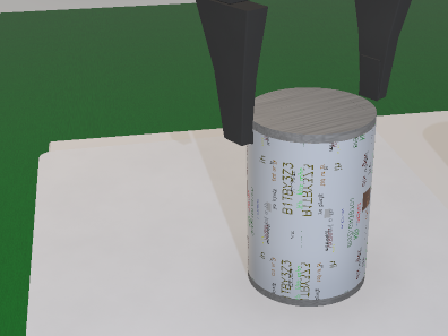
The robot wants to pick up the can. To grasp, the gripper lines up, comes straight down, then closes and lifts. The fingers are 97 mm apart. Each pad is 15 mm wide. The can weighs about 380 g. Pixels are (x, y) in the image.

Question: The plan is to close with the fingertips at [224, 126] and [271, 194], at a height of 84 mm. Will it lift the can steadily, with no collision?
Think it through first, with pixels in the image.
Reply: Way in: clear.
The fingers overlap it by 26 mm from their tips.
They meet a corner or a slope.
That's too steep for friction to hold.
Answer: No.
